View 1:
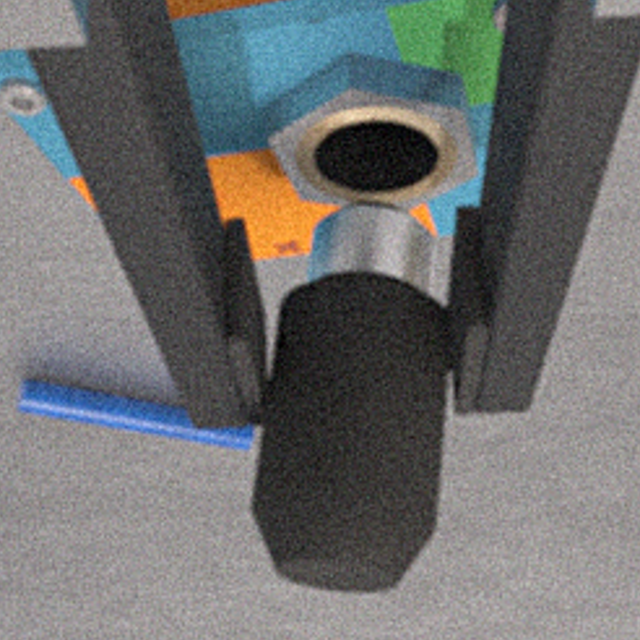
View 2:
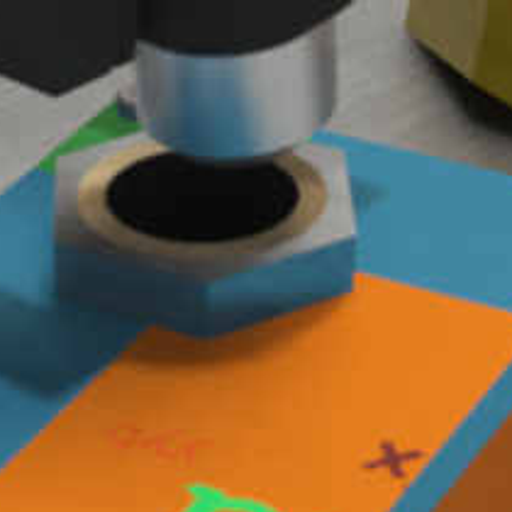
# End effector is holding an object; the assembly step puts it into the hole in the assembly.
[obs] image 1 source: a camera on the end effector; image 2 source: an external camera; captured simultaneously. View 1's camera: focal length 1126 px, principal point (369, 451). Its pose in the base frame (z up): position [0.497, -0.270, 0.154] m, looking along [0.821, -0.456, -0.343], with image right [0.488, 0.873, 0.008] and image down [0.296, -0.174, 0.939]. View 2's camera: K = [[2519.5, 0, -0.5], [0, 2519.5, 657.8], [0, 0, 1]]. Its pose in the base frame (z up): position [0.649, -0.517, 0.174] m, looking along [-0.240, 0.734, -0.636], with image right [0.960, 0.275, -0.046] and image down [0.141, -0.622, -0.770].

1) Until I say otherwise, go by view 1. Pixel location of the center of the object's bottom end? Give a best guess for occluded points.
(376, 225)

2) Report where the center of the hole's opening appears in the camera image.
(376, 158)

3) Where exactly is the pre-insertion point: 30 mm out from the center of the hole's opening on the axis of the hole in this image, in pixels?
(378, 367)

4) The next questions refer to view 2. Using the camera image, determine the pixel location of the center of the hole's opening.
(201, 194)

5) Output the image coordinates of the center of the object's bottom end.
(238, 128)

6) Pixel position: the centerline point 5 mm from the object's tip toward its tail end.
(235, 75)

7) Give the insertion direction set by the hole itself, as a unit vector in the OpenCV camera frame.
[0.05, 0.77, 0.64]

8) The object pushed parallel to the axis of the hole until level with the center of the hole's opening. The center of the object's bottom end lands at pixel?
(237, 210)

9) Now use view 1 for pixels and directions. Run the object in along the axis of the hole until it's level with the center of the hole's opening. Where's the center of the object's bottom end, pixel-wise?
(375, 175)

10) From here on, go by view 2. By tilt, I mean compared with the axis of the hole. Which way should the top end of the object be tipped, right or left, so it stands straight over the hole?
It should be tipped right.

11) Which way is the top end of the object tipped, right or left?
It's tipped left.

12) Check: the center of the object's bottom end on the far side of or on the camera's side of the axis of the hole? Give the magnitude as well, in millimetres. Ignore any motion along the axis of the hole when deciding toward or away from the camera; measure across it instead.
3 mm to the camera's side

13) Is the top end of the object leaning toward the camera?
Yes

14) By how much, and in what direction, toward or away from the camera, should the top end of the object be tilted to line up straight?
4° away from the camera
